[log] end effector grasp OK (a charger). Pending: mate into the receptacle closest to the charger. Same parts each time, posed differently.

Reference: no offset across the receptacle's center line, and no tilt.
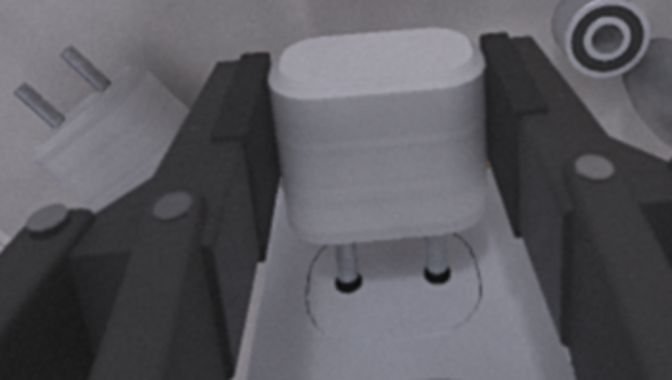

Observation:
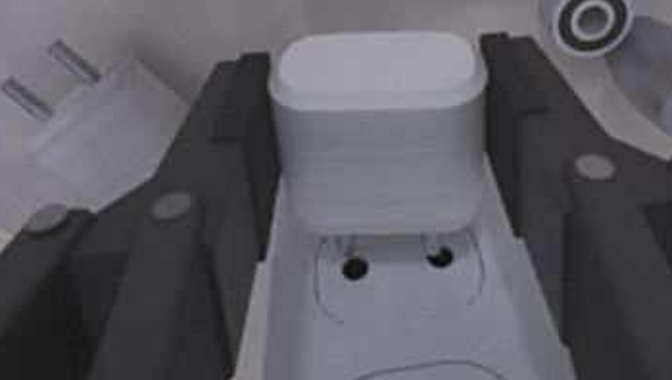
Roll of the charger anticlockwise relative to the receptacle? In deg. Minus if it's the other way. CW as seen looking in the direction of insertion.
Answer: -8
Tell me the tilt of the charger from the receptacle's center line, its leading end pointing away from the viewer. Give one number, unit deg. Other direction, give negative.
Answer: 5
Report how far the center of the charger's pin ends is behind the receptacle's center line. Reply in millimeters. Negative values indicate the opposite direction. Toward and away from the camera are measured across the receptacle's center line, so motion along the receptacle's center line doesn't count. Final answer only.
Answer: 2
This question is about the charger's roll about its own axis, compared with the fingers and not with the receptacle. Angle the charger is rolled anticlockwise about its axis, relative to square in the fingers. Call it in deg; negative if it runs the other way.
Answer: -4
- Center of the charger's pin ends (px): [389, 249]
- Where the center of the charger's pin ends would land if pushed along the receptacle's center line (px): [389, 257]
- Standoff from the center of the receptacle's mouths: 2 mm

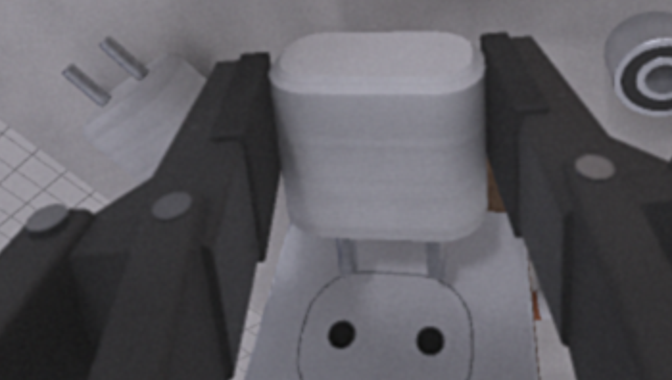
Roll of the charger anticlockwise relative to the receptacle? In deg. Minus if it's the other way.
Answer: 0
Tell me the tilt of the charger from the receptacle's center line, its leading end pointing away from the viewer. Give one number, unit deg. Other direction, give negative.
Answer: -10
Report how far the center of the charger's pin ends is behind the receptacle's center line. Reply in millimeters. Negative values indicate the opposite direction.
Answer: 6
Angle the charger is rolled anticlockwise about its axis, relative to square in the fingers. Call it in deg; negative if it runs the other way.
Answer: -10
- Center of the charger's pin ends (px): [392, 271]
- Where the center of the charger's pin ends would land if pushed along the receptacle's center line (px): [396, 306]
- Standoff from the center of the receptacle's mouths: 12 mm

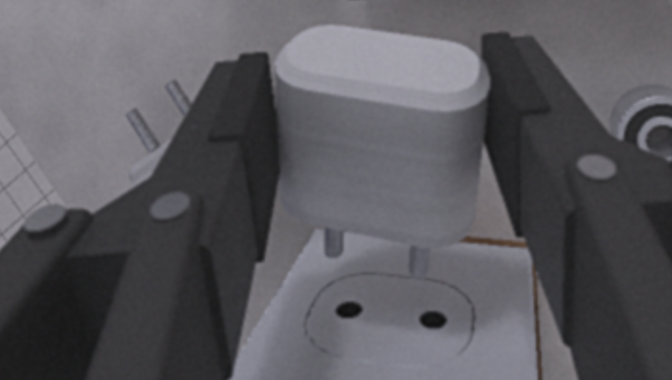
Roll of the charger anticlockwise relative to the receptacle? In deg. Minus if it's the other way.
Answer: -1
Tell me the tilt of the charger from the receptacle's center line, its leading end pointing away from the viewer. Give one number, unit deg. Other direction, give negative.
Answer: 18
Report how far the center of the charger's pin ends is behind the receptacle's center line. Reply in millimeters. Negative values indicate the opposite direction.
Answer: -2
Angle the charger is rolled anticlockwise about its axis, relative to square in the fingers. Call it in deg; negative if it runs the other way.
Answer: -16
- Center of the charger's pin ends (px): [375, 260]
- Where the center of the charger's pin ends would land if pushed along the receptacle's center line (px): [376, 320]
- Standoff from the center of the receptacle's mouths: 13 mm

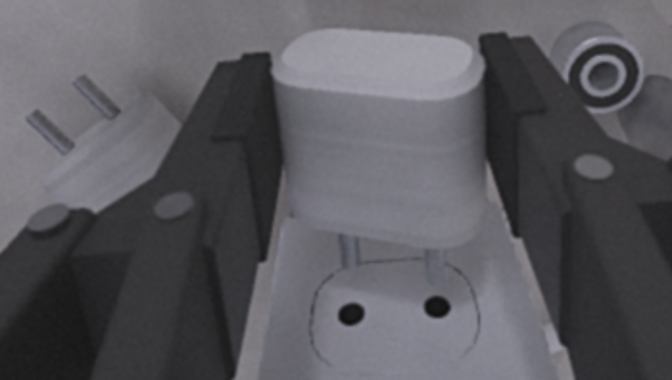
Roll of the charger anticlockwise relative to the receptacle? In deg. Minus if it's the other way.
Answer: -20
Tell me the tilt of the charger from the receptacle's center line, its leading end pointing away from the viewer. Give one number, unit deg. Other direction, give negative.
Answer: 2
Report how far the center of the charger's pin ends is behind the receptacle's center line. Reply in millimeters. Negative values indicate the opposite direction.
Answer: -2
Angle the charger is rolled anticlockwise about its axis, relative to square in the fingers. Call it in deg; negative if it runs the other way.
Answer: -20
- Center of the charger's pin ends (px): [392, 271]
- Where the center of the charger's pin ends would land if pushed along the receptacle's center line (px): [394, 317]
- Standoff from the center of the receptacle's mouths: 12 mm

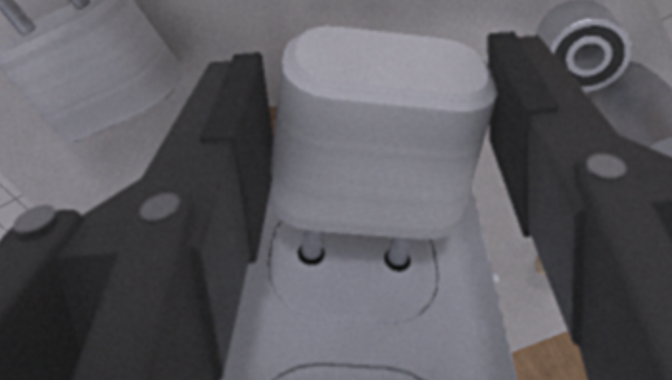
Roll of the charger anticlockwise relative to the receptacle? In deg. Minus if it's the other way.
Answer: 0
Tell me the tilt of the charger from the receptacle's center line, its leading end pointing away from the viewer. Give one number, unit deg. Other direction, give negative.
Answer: 0
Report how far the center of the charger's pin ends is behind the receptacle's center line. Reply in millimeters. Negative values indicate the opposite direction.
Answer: 0
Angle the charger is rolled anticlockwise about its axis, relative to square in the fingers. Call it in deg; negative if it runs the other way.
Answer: -1
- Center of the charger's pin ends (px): [354, 255]
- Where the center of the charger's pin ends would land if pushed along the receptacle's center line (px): [354, 255]
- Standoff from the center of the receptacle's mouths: 0 mm

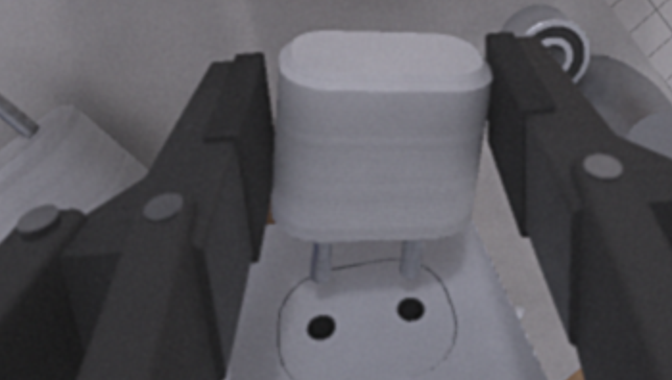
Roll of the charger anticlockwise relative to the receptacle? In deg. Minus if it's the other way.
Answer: -3
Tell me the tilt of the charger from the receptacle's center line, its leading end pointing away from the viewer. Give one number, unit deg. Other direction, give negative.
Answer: -1
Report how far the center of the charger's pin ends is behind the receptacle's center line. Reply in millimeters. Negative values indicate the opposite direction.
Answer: 3
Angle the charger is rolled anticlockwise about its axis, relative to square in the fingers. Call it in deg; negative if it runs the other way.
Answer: 5
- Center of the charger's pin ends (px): [364, 275]
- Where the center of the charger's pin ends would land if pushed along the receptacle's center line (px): [366, 305]
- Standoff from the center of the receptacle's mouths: 8 mm

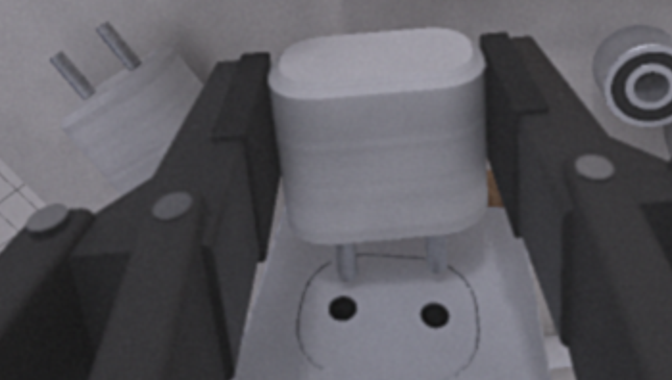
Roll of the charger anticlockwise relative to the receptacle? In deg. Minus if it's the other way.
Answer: 7
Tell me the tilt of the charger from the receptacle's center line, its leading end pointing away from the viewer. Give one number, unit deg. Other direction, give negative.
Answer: -1
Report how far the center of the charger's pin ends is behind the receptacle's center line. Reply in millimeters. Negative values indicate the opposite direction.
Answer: 6
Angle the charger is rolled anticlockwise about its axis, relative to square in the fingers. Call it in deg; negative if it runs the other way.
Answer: 0
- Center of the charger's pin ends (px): [392, 271]
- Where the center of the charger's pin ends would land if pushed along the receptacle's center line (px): [392, 287]
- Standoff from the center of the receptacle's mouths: 4 mm
